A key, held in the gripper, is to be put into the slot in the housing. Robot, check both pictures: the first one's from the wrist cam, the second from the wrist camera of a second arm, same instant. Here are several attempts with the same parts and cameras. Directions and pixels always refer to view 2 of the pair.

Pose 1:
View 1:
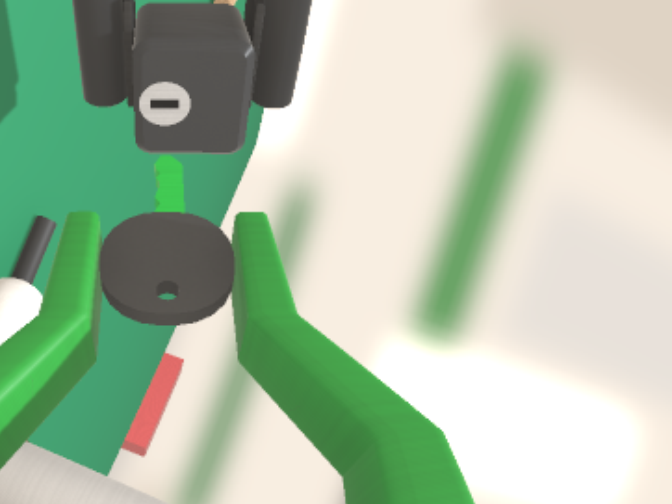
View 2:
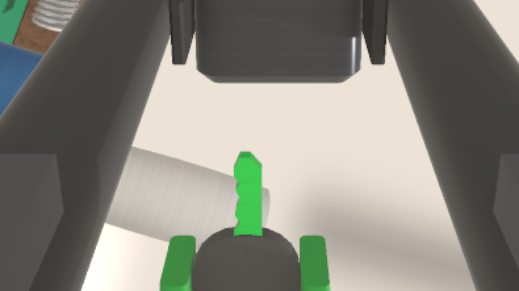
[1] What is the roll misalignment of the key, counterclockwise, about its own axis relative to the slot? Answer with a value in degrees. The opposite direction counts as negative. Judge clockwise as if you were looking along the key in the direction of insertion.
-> 0.0

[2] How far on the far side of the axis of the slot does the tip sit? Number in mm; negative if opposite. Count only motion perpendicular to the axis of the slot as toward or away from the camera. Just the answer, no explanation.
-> 0.0

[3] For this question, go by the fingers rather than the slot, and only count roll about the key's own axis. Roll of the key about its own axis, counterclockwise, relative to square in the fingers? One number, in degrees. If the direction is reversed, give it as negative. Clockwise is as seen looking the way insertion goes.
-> 0.0

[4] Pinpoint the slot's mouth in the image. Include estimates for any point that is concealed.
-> (243, 50)

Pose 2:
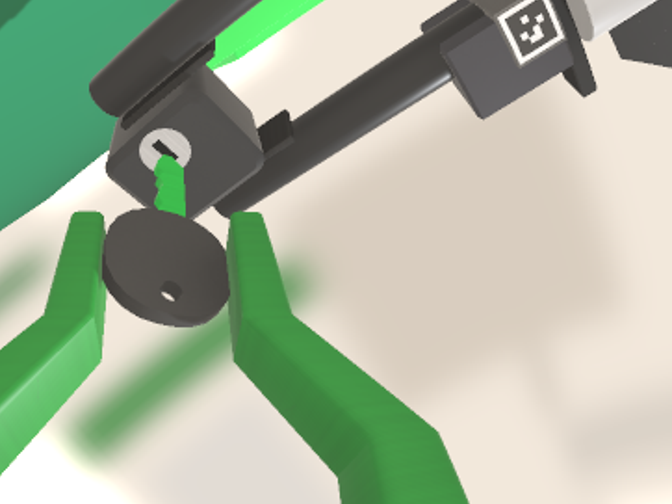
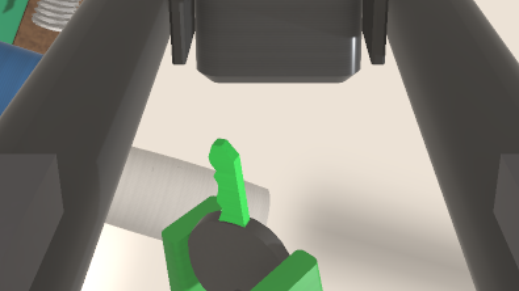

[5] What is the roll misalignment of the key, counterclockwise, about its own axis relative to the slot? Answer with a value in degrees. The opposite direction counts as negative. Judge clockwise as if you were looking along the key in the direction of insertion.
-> 25.6

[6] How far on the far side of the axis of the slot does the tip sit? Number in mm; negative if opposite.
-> -5.2

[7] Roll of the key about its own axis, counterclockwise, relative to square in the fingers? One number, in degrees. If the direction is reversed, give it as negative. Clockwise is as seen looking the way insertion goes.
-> -19.2

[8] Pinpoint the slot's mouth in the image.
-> (243, 50)

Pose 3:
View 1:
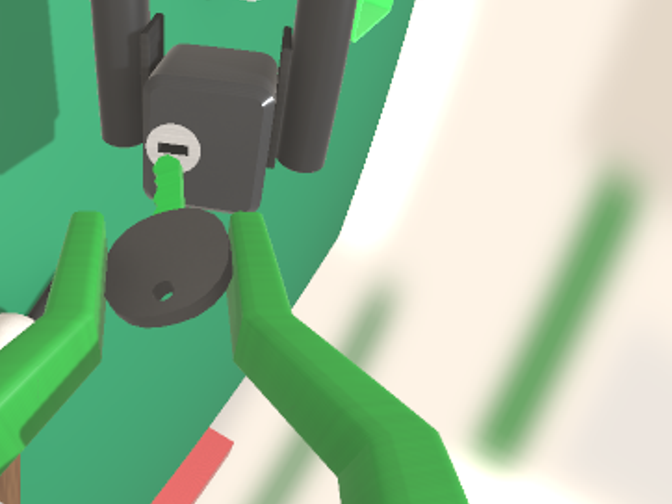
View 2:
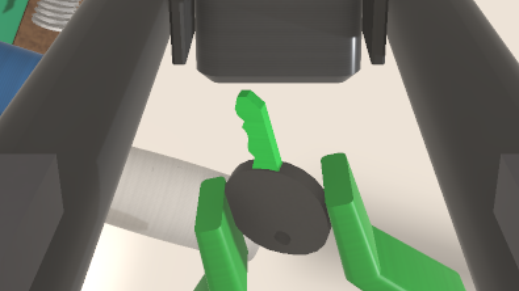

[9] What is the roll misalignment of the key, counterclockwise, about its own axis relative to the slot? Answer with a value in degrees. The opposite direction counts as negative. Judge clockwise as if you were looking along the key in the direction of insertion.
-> 21.6

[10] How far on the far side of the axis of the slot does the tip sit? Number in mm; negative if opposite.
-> -1.7

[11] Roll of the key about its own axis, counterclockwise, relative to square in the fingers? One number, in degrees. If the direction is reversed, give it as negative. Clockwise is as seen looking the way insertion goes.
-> 21.6

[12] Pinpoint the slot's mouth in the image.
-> (243, 50)
